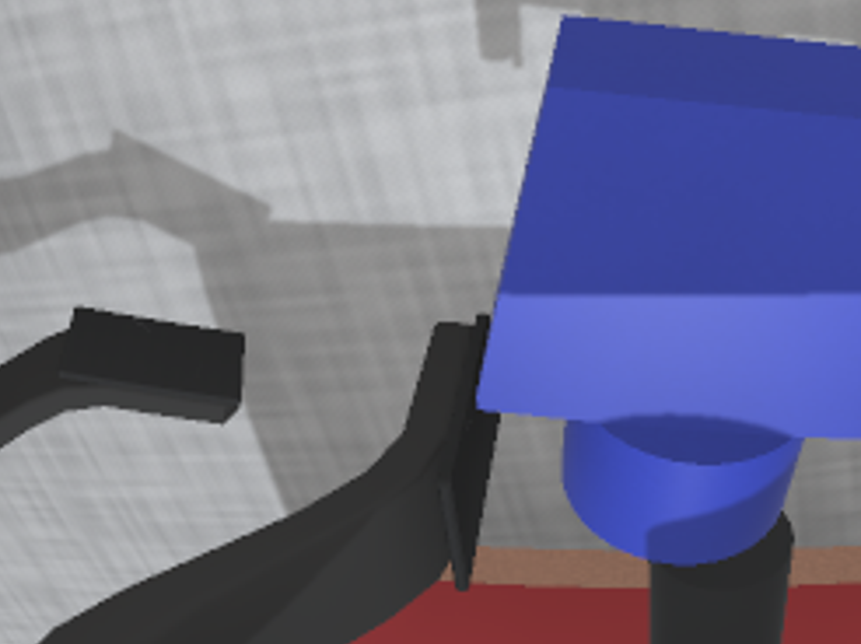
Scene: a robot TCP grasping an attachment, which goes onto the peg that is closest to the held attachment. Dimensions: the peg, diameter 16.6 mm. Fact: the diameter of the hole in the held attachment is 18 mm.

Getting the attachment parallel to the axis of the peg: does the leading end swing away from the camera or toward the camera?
Toward
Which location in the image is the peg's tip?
[721, 535]
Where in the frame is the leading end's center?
[674, 474]
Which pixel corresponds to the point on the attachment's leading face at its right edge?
[785, 485]
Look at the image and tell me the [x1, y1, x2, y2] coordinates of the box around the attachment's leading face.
[561, 394, 785, 566]
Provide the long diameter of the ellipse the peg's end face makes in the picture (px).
145 px
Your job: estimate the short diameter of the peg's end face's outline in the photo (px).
104 px
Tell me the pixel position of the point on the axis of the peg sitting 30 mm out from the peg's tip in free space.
[730, 329]
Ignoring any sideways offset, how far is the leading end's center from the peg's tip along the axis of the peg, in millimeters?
10.0 mm
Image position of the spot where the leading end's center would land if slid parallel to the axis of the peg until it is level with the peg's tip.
[673, 535]
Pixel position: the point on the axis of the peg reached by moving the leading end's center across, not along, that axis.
[724, 474]
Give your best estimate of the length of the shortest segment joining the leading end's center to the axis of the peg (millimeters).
5.4 mm
